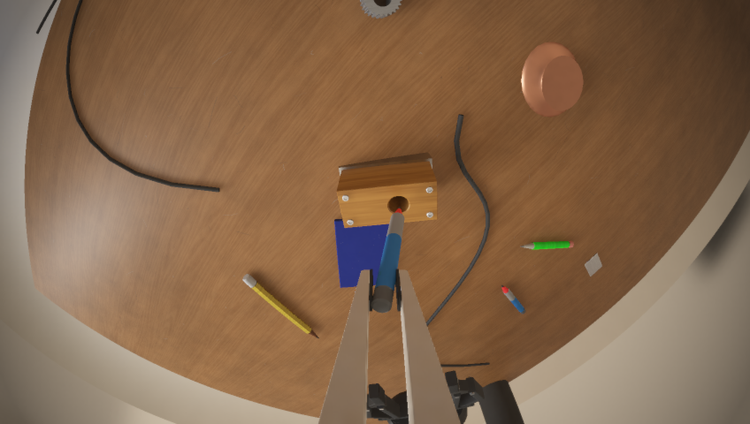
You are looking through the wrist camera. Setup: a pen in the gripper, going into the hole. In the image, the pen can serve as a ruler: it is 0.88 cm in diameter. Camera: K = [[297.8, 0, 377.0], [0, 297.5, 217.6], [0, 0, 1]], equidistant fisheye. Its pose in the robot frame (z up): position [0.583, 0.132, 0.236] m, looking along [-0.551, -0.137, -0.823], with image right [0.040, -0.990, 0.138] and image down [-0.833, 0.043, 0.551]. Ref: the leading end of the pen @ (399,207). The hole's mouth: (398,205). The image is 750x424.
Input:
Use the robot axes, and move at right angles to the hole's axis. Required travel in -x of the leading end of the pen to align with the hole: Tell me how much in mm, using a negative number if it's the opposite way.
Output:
+2.1
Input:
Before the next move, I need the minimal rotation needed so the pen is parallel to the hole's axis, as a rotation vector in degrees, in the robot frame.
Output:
[9, -5, 1]
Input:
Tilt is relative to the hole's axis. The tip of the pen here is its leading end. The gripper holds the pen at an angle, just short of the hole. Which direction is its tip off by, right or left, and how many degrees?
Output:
Right, 7 degrees
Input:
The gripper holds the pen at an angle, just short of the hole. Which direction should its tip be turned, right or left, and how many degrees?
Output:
Left, 7 degrees
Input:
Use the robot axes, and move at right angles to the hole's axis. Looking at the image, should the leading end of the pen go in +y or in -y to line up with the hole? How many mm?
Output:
0.0 mm
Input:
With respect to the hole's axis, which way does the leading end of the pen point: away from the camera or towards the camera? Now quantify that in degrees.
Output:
7° away
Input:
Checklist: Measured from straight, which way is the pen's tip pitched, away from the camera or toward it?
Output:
The tip is pitched 7° away from the camera.
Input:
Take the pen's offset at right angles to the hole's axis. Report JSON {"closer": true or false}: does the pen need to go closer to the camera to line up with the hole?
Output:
{"closer": false}
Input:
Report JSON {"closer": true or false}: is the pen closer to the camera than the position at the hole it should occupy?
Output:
{"closer": true}
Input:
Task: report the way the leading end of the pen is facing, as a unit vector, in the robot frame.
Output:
[-0.07, -0.28, -0.96]
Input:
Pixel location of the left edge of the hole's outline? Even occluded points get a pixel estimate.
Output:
(388,206)
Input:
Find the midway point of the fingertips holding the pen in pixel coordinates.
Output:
(384,275)
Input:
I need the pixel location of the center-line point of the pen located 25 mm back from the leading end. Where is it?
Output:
(396,225)
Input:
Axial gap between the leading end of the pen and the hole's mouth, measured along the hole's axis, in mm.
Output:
6.1 mm
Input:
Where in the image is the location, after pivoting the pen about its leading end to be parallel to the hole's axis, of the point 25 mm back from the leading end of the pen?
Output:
(402,229)
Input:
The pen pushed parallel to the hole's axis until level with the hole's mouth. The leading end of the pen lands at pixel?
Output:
(399,202)
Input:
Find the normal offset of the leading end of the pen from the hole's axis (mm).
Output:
2.1
